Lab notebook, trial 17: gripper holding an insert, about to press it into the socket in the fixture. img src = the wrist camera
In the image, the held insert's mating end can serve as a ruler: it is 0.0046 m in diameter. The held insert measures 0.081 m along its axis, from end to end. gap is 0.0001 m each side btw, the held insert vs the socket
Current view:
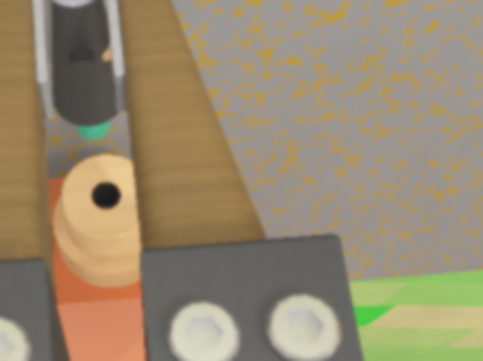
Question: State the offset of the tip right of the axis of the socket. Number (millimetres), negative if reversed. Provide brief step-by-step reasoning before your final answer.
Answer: Tip at [92, 126], socket at [106, 195]
Gap along the axis ≈ 23.4 mm
Pushed straight in, it lands at [100, 188]
Its miss has a component of 4.9 px left
Scale that way ≈ 6.21 px/mm
Offset = 4.9 / 6.21 = 0.8 mm
Final answer: -0.8

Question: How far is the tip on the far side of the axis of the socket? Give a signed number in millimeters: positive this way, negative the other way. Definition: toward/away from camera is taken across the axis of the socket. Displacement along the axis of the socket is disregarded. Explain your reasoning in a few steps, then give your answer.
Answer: Tip at [92, 126], socket at [106, 195]
Gap along the axis ≈ 23.4 mm
Pushed straight in, it lands at [100, 188]
Its miss has a component of 8.1 px farther from the camera
Scale that way ≈ 5.77 px/mm
Offset = 8.1 / 5.77 = 1.4 mm
Final answer: 1.4

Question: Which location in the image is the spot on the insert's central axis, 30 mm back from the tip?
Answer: [78, 15]

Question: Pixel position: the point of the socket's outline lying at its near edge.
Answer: [107, 209]

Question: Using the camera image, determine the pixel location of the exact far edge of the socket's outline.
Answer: [104, 181]

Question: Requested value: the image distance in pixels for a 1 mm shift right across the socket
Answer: 6.2

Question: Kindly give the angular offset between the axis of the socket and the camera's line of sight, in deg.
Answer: 22 degrees

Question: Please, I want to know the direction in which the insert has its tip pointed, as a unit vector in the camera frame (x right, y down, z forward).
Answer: [0.12, 0.50, 0.86]

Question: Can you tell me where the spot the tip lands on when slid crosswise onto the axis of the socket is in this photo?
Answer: [99, 134]

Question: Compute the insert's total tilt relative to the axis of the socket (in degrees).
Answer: 2 degrees
